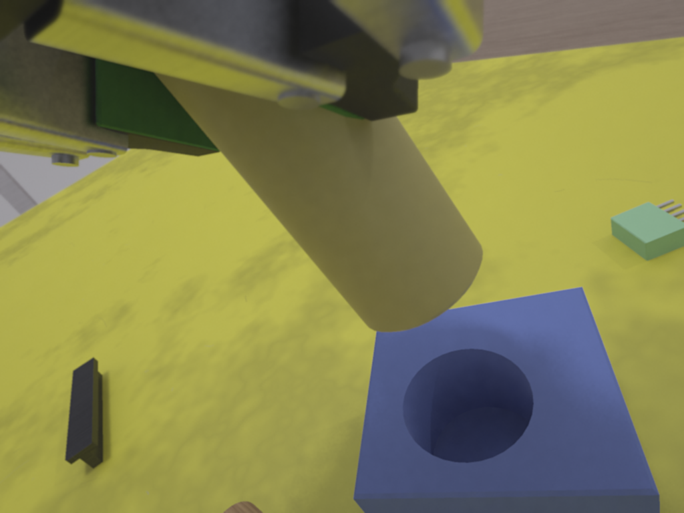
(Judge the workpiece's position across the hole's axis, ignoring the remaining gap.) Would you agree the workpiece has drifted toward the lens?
No
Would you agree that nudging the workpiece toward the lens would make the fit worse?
No
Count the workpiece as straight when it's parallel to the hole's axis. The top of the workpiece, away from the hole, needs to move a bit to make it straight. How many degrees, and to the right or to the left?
13° to the right
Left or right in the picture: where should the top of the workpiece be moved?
Right
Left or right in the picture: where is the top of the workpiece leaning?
Left
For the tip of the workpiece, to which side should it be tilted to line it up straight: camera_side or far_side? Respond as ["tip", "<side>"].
["tip", "far_side"]
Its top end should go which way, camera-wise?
Toward the camera.
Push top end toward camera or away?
toward
